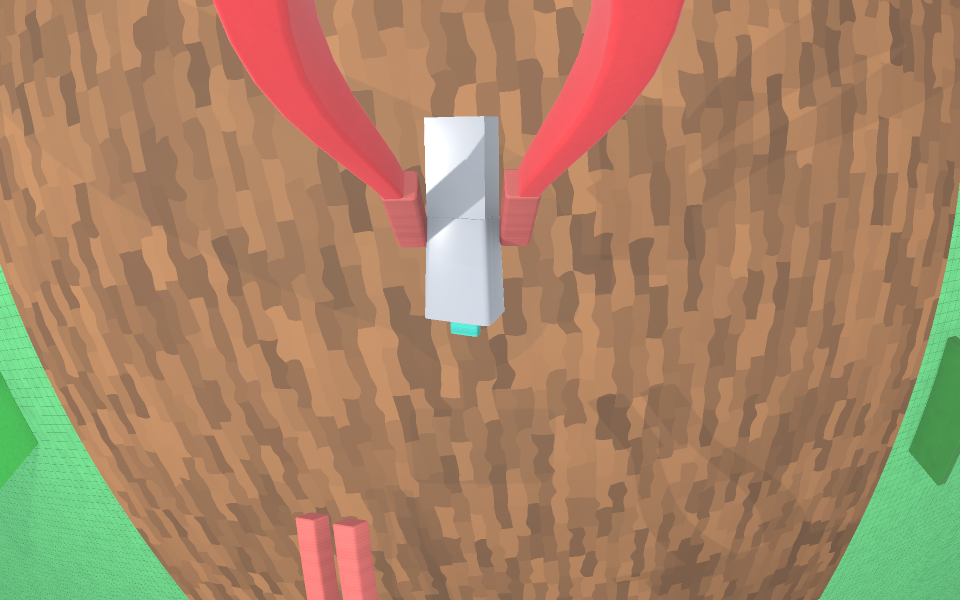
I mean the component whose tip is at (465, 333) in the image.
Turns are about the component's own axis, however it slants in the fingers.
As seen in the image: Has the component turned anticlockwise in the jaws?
no
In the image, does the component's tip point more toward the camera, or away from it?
away
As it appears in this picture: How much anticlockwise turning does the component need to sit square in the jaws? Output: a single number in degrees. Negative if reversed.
21
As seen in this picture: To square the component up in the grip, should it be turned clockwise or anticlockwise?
anticlockwise
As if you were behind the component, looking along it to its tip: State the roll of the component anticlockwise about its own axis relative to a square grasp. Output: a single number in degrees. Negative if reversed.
-21
